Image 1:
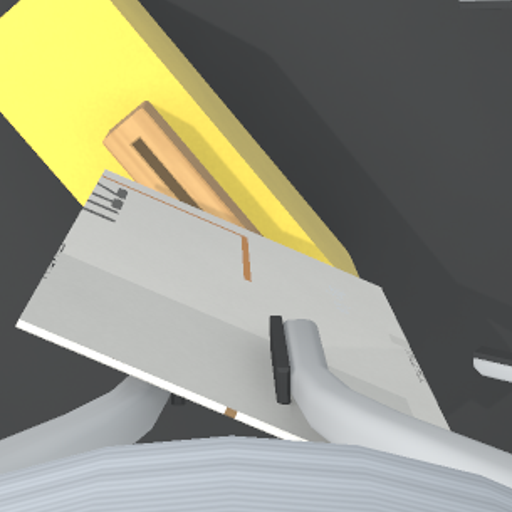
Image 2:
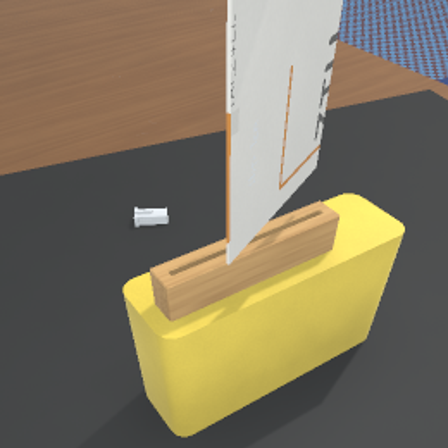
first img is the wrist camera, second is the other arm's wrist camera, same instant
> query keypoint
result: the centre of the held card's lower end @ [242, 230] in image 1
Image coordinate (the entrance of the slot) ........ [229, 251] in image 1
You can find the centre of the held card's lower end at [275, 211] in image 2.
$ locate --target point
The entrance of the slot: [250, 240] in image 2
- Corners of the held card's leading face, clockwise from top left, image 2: [311, 169], [314, 169], [232, 262], [228, 261]
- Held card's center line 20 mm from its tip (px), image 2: [283, 133]
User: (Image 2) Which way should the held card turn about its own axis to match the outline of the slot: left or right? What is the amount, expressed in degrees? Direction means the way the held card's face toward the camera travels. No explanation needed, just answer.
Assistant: 27° left
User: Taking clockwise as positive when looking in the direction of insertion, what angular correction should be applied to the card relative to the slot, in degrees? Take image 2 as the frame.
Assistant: 27°
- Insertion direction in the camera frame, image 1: [0.04, -0.21, 0.98]
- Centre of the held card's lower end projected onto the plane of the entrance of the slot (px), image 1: [241, 216]
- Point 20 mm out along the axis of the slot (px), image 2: [253, 173]
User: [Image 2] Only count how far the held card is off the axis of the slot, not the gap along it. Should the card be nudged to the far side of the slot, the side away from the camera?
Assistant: Yes
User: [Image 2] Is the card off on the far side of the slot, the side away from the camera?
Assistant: No
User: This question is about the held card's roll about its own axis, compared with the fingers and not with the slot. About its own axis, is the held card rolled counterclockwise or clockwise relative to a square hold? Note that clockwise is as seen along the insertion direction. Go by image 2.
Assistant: Clockwise
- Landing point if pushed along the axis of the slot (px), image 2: [272, 246]
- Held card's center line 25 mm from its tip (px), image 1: [245, 267]
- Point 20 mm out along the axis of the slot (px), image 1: [230, 280]
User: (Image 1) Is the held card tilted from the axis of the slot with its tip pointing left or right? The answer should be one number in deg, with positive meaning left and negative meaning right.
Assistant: 0
